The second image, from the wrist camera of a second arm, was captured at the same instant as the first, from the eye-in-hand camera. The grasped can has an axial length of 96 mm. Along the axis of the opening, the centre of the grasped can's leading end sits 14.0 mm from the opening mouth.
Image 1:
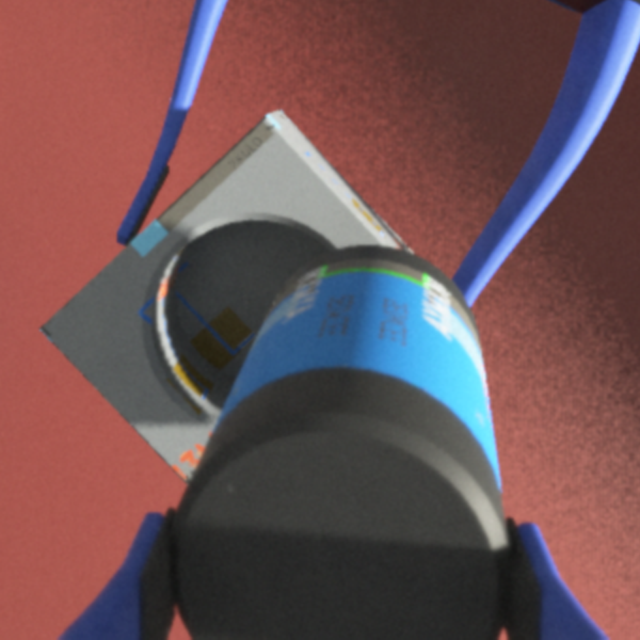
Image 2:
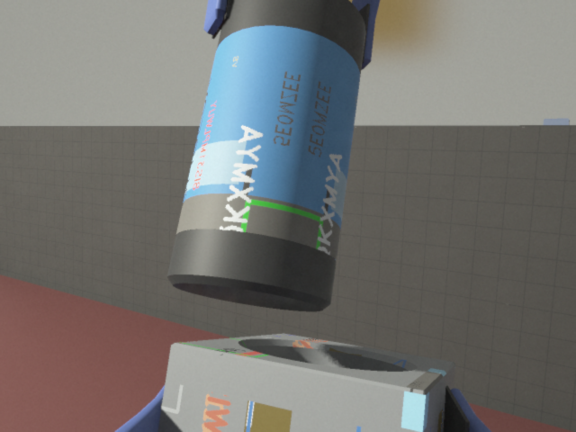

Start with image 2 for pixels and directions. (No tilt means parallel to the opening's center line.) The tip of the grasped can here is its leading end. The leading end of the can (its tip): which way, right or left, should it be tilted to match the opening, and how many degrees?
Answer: Right, 2°
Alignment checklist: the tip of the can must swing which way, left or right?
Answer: right
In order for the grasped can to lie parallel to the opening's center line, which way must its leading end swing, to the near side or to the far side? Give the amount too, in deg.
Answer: 7 deg to the far side
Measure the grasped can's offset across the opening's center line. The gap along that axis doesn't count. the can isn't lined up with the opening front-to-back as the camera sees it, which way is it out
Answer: forward, toward the camera
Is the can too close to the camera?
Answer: Yes.
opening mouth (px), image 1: (254, 325)
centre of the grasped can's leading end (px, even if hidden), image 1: (370, 345)
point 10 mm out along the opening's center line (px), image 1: (251, 335)
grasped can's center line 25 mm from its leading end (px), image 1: (364, 387)
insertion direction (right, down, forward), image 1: [0.06, -0.10, 0.99]
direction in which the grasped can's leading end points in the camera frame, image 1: [0.13, -0.20, 0.97]
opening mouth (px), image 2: (326, 353)
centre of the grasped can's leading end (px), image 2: (248, 298)
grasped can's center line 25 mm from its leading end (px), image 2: (262, 218)
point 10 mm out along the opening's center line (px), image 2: (329, 320)
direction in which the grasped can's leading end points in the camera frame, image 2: [-0.15, 0.95, -0.26]
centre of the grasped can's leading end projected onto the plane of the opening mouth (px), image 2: (241, 346)
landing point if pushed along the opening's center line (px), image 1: (369, 331)
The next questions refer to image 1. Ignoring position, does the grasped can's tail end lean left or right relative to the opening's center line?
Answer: left
